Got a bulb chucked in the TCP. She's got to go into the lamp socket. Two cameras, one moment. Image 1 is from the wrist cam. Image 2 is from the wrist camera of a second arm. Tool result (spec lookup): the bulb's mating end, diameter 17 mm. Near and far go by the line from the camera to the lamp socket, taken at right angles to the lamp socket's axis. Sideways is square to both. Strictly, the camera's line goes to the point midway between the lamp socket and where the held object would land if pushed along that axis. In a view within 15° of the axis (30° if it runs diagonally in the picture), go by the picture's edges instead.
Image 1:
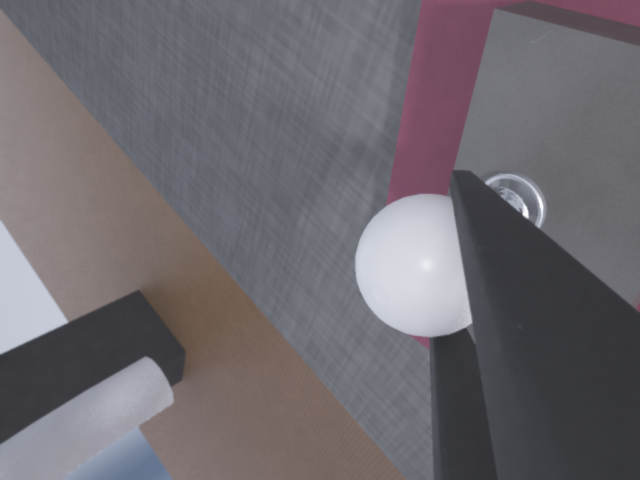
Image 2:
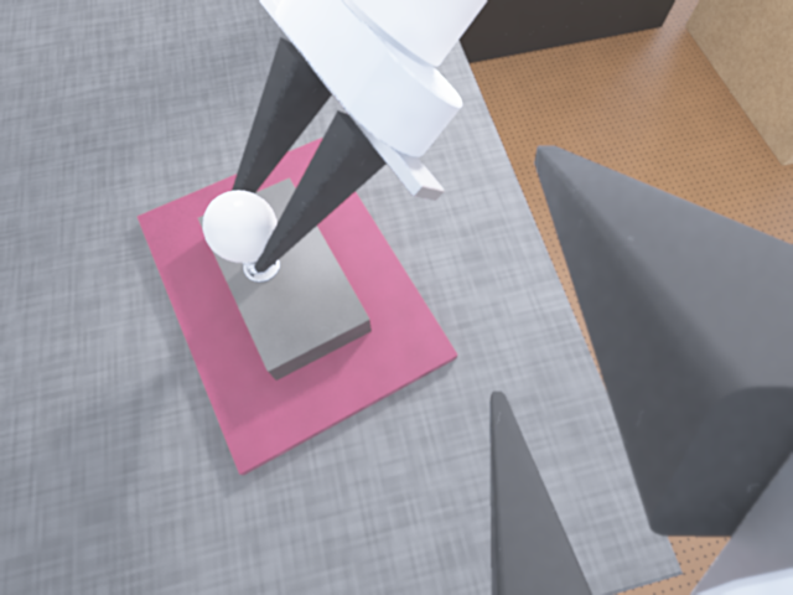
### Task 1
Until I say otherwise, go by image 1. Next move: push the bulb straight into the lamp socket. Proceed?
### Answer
Yes. It's lined up and straight, so push it straight in.

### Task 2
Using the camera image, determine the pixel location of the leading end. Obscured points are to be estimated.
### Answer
(503, 212)

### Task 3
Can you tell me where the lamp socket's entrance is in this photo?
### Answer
(508, 207)

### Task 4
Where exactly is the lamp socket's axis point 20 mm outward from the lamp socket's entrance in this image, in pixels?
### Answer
(471, 232)

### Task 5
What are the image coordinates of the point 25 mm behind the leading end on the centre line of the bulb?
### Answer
(455, 245)

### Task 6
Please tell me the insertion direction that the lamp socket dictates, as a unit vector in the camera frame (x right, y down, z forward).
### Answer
[0.72, -0.37, 0.59]

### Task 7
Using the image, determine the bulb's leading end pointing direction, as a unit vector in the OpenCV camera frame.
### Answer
[0.71, -0.38, 0.59]

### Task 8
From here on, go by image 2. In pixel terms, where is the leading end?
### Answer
(260, 262)

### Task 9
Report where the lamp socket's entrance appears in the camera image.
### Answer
(261, 264)

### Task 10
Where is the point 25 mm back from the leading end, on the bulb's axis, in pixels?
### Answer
(248, 240)

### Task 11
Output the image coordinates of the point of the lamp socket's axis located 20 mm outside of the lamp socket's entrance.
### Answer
(251, 247)

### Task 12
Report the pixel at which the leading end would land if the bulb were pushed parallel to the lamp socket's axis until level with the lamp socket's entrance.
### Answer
(261, 265)

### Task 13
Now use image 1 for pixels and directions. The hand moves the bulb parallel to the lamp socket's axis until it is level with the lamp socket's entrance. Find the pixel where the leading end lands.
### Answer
(508, 209)

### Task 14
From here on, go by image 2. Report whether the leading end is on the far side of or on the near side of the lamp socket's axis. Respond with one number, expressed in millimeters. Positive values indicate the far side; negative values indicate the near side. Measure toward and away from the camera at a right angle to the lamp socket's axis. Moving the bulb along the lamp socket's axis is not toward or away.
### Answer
0
